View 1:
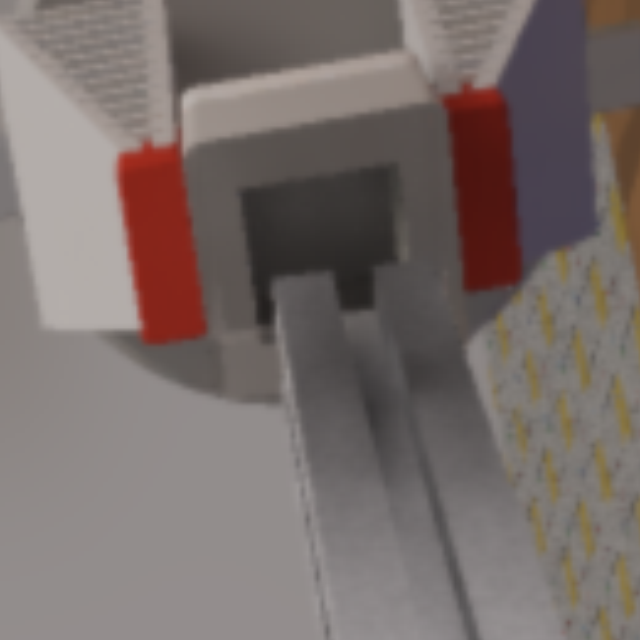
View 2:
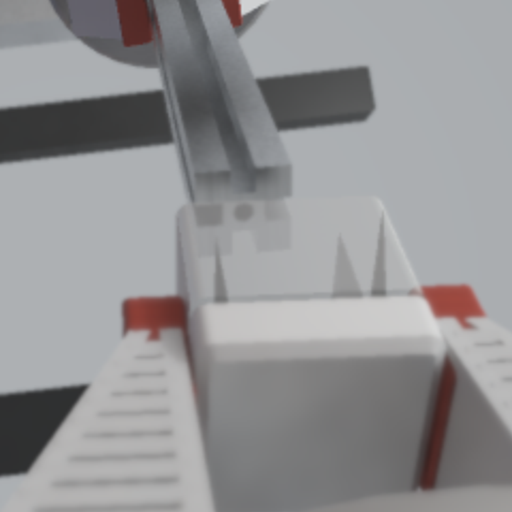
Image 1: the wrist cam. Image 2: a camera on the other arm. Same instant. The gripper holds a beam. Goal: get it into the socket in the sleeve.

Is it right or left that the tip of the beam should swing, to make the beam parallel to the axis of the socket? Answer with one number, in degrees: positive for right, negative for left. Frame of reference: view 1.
+1.4

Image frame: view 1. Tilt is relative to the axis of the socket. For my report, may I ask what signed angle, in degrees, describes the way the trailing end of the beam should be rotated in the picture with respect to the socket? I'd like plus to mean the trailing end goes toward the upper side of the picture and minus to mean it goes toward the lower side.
+4.2°

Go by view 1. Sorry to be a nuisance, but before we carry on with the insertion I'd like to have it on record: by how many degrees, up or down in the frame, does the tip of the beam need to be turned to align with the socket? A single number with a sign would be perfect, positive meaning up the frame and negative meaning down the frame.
-4.2°

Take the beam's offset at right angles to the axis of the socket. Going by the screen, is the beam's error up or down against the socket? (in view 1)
The error is down on the screen.

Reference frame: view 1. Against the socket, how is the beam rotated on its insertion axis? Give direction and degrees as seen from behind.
Clockwise 2.9°
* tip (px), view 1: [356, 345]
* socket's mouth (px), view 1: [328, 255]
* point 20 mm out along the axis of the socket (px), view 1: [340, 306]
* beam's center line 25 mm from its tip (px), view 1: [382, 445]
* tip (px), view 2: [244, 212]
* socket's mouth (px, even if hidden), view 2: [274, 284]
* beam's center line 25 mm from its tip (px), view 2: [224, 148]
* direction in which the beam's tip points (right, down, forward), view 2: [0.01, 0.52, -0.86]
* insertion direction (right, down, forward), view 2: [0.00, 0.58, -0.81]
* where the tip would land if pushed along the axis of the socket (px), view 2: [265, 301]
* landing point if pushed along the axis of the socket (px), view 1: [341, 281]

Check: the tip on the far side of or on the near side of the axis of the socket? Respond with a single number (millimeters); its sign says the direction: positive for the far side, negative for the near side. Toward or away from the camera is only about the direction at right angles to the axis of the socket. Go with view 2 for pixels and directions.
+2.5

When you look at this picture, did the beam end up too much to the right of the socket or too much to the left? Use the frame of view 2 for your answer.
left

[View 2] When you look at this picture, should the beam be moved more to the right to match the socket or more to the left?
right
